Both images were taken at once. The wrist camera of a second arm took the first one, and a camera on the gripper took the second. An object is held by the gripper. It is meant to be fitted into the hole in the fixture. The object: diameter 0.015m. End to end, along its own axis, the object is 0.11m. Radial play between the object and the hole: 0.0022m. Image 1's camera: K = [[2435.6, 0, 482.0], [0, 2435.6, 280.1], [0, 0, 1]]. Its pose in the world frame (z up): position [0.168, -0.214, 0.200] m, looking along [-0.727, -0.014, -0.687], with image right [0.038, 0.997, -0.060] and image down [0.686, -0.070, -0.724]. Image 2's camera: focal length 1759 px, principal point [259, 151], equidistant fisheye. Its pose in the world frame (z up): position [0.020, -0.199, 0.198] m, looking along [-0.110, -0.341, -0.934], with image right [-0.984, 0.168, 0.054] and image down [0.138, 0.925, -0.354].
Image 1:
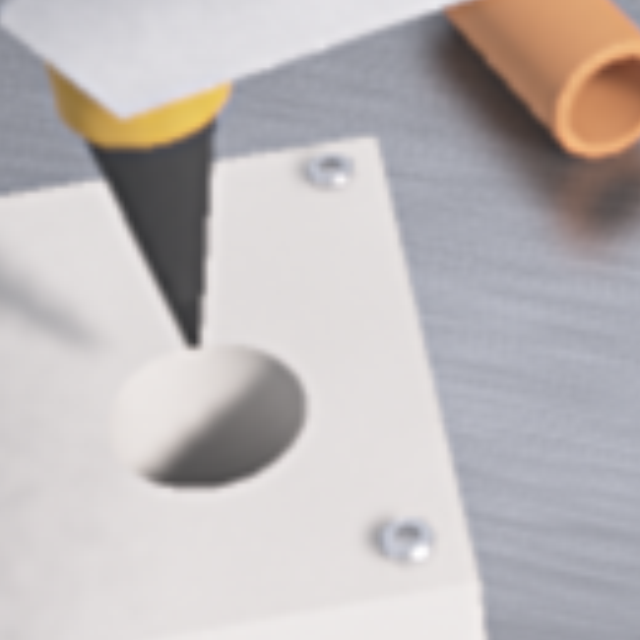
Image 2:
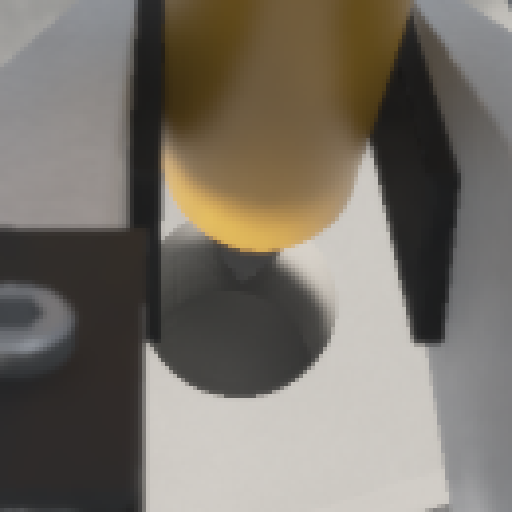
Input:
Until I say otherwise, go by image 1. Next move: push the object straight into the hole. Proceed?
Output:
Yes. It's lined up and straight, so push it straight in.
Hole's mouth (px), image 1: [207, 414]
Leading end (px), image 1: [193, 344]
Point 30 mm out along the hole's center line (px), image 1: [161, 180]
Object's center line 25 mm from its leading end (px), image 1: [153, 140]
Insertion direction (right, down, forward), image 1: [0.06, 0.72, 0.69]
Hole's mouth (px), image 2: [238, 301]
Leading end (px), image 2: [243, 273]
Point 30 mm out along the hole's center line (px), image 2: [254, 202]
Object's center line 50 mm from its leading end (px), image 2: [277, 56]
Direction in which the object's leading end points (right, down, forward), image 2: [-0.05, 0.35, 0.93]
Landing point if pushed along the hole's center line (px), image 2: [238, 301]
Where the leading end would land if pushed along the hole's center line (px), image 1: [207, 414]
